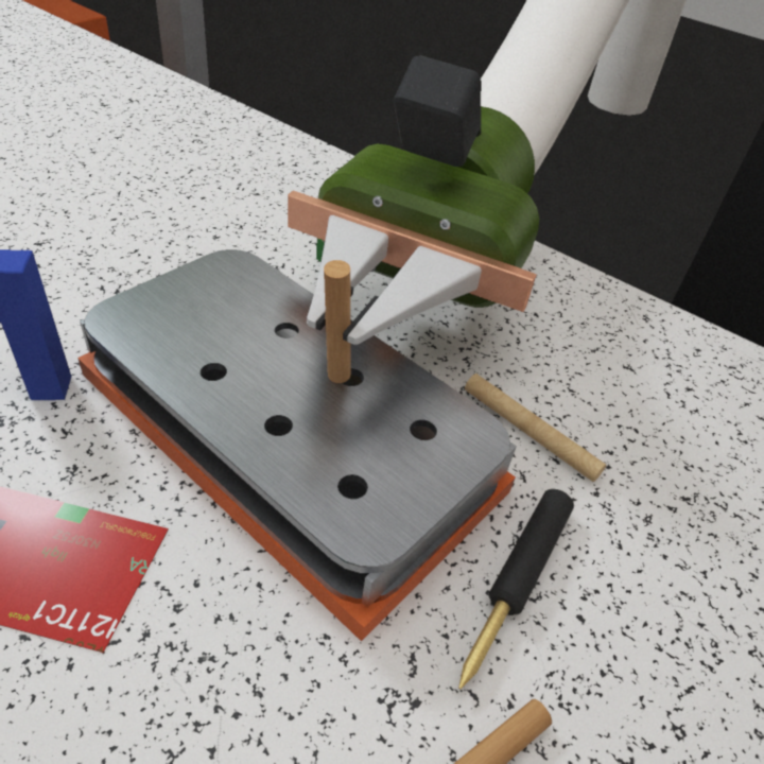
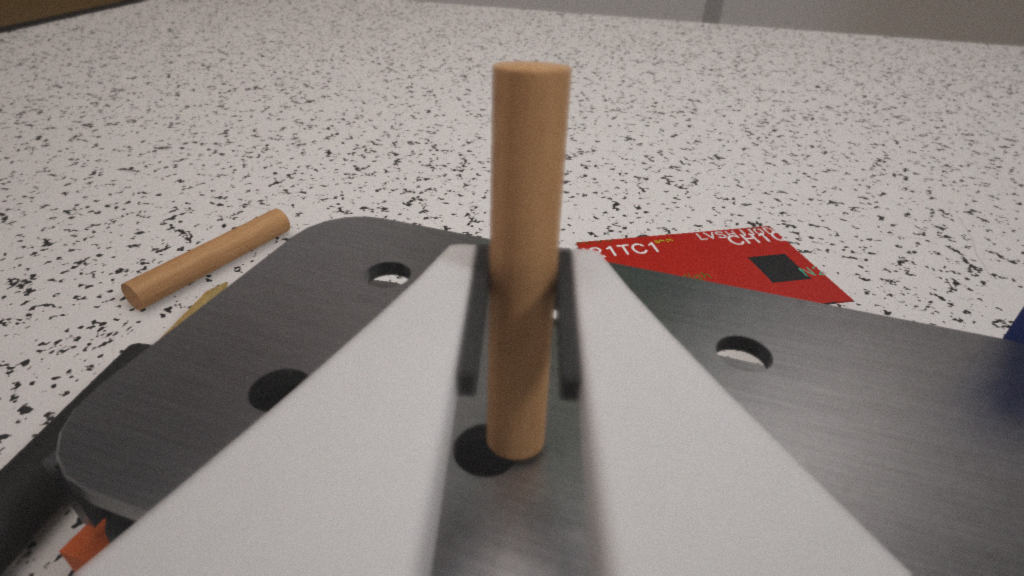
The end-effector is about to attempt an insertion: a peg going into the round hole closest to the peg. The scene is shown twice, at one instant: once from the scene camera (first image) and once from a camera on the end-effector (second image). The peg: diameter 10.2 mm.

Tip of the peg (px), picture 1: [339, 374]
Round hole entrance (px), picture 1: [350, 377]
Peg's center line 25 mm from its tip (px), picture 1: [338, 336]
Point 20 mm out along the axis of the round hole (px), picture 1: [353, 343]
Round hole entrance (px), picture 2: [486, 449]
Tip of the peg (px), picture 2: [515, 438]
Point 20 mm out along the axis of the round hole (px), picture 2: [486, 364]
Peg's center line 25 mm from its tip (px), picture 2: [520, 316]
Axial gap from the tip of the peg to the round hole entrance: 0.8 mm
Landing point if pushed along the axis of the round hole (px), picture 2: [515, 442]
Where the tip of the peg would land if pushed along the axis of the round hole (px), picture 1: [339, 375]
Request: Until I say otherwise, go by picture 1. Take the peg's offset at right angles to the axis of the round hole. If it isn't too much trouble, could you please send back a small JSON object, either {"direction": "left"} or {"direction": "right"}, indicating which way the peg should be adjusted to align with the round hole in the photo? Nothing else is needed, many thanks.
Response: {"direction": "right"}
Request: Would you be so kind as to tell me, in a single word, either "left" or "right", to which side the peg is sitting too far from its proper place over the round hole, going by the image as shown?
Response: left
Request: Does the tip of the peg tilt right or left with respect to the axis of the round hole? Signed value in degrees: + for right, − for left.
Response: 3
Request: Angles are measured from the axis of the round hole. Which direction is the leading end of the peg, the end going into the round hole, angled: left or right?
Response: right
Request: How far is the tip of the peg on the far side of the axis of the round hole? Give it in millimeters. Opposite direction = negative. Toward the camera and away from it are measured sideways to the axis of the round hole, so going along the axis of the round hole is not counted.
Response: 0.4
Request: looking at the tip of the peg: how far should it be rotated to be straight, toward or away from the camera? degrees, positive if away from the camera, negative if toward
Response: -7°
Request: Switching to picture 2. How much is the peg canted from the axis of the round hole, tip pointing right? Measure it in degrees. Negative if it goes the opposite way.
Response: 0
